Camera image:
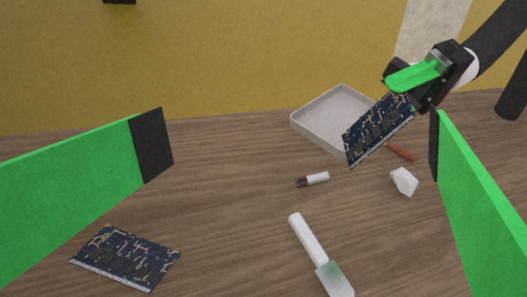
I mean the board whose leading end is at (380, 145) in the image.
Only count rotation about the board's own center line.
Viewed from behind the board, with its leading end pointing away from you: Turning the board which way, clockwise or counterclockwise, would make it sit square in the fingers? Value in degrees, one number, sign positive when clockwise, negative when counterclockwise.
18
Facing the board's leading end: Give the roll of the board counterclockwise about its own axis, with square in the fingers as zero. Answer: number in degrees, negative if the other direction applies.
-18
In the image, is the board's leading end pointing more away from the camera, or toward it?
toward
